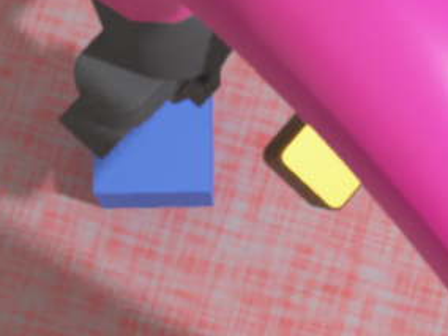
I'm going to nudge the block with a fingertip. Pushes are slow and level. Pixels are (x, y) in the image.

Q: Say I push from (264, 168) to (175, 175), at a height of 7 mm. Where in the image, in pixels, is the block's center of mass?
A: (155, 143)

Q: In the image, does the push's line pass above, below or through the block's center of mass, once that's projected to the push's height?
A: Below it

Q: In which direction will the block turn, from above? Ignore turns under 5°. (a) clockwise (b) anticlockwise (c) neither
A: a
